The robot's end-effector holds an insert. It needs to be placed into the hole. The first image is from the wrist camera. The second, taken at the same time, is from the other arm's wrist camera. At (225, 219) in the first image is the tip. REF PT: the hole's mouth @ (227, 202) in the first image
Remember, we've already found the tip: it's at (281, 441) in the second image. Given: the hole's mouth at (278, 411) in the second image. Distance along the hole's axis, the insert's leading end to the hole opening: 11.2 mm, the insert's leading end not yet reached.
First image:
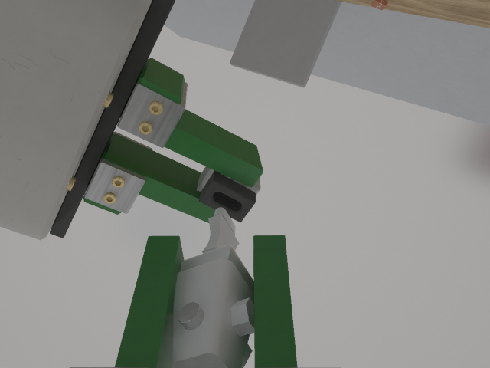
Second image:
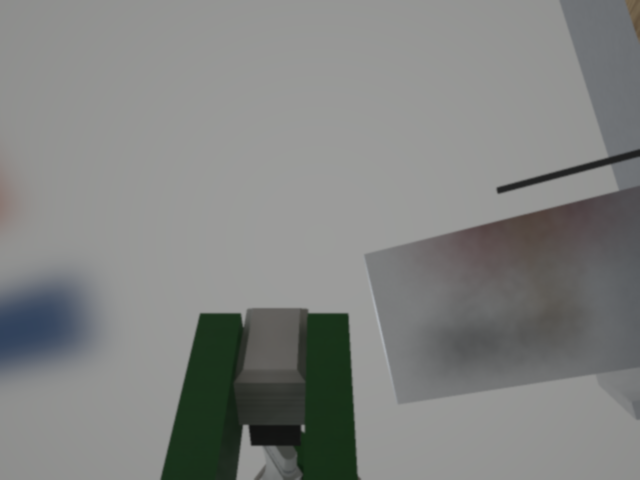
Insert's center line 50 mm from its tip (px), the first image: (209, 344)
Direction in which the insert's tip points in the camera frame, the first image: [0.04, -0.52, 0.85]
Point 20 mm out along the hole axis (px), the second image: (282, 462)
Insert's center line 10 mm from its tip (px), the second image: (280, 465)
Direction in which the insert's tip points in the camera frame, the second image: [0.05, -0.83, -0.55]
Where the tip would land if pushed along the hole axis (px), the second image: (279, 411)
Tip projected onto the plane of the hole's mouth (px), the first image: (227, 202)
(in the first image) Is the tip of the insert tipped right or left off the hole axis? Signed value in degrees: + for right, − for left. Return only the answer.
1
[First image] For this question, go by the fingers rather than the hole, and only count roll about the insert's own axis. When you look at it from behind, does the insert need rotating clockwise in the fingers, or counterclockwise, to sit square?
clockwise
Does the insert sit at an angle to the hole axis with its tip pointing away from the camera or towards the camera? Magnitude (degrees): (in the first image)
Towards, 3 degrees
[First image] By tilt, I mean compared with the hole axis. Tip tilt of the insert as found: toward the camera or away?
As found, the tip is tilted 3° toward the camera.
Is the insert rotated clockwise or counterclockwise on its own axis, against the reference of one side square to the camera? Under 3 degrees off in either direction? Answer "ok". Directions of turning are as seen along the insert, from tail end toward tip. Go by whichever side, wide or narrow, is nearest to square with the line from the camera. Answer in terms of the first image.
Counterclockwise
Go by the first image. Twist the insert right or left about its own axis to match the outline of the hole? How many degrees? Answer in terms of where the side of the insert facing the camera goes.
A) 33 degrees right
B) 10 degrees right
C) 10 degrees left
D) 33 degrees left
D
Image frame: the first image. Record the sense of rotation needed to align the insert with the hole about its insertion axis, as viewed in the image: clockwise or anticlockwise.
anticlockwise
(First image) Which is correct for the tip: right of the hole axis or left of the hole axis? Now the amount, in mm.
0.0 mm
